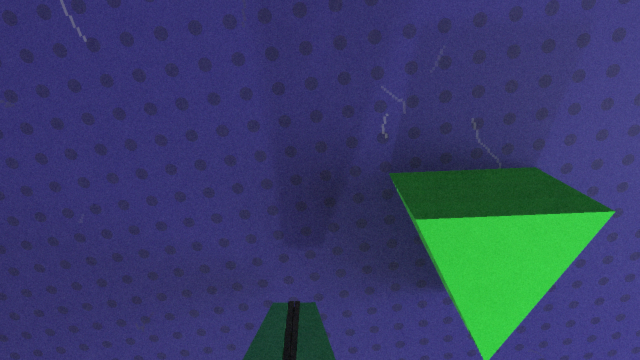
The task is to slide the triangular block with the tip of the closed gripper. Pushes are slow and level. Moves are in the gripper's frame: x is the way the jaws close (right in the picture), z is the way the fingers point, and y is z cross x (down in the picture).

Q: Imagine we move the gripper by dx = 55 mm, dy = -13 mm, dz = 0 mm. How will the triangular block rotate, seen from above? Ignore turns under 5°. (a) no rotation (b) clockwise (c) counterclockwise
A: c

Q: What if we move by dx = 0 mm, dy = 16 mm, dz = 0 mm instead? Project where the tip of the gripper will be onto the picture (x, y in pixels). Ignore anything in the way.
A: (296, 350)

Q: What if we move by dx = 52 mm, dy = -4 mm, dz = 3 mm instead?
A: (465, 291)

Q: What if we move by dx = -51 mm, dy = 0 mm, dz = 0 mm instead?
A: (123, 314)

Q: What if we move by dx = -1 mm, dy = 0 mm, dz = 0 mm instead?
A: (292, 311)
